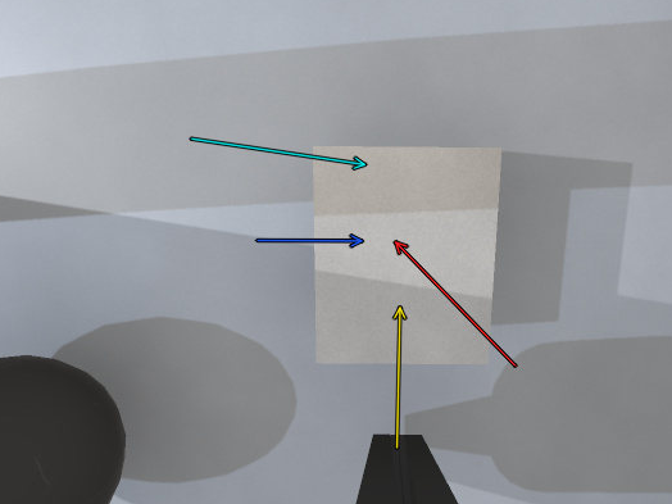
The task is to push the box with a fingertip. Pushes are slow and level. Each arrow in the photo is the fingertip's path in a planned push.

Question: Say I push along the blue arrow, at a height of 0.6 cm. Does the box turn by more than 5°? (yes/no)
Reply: no

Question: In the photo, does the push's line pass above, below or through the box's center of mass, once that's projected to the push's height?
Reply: Through it

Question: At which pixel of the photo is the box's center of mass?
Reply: [401, 249]

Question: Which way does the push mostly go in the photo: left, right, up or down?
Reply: right

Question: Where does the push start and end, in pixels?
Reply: From [257, 240] to [361, 240]
